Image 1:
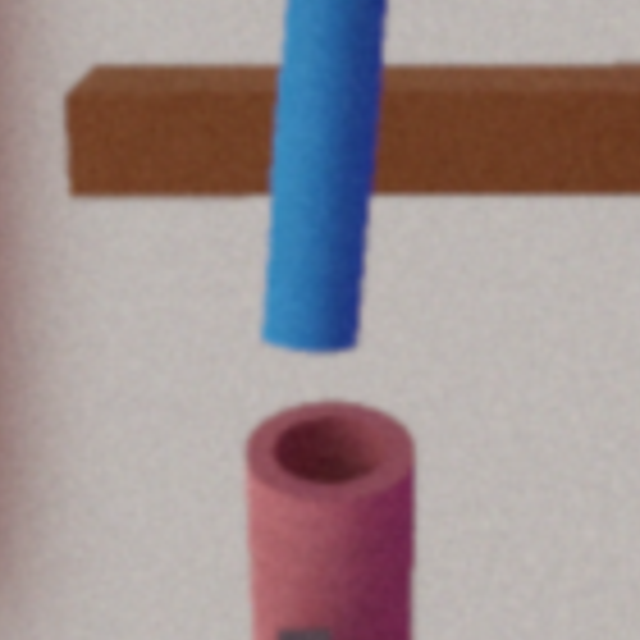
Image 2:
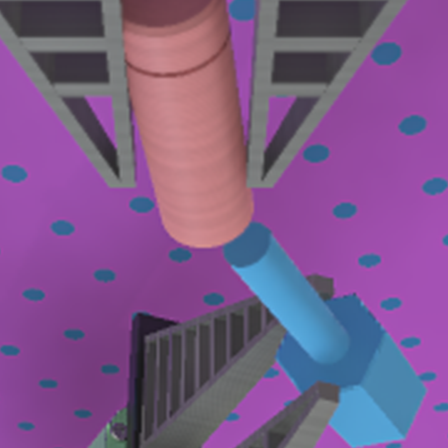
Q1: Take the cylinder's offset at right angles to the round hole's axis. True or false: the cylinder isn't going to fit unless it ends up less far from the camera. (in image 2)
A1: False
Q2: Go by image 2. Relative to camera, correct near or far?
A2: Far
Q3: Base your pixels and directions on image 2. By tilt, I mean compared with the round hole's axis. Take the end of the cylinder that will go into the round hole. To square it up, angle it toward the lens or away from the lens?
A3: Away from the lens
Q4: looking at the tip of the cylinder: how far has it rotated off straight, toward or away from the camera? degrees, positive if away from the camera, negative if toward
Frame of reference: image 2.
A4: -2.6°
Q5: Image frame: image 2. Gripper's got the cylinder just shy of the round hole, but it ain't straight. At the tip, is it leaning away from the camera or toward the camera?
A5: Toward
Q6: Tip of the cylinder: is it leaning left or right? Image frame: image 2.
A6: Left.
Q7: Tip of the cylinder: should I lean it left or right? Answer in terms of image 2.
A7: Right.
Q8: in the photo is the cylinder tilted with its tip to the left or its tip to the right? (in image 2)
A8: left
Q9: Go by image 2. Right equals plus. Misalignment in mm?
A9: 4.9 mm
